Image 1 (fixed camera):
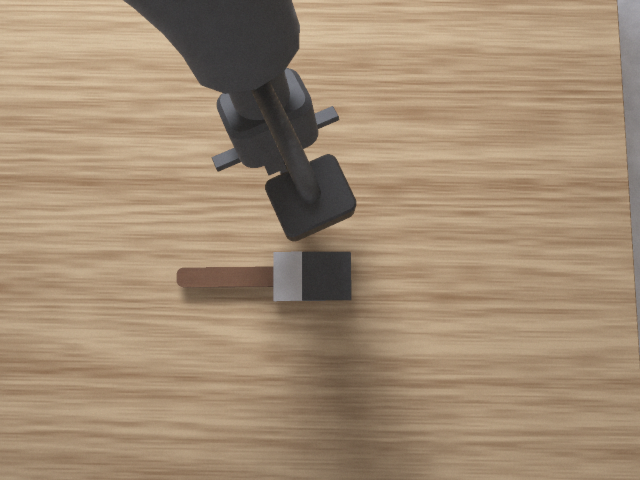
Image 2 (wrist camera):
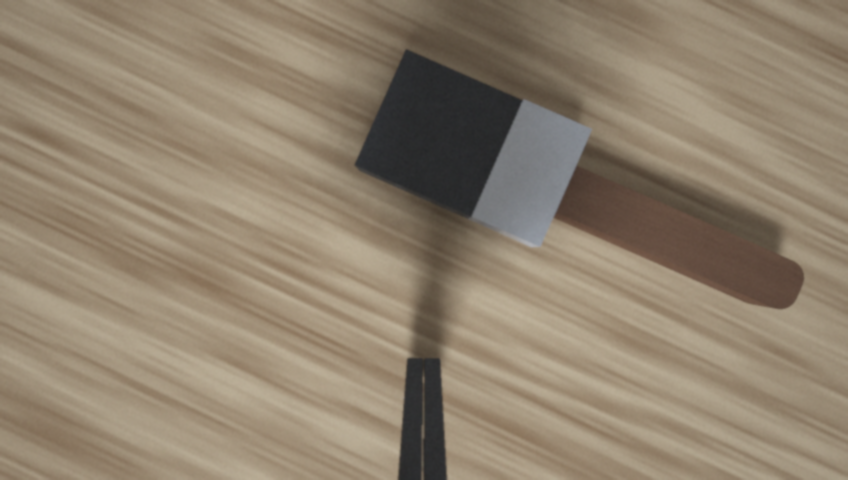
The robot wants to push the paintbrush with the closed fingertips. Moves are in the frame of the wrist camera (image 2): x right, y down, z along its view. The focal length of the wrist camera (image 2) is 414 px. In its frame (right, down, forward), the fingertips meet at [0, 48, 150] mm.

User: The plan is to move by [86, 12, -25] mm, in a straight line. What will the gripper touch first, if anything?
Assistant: Nothing

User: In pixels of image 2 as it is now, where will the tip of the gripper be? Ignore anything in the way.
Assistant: [710, 438]

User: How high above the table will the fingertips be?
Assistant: 31 mm
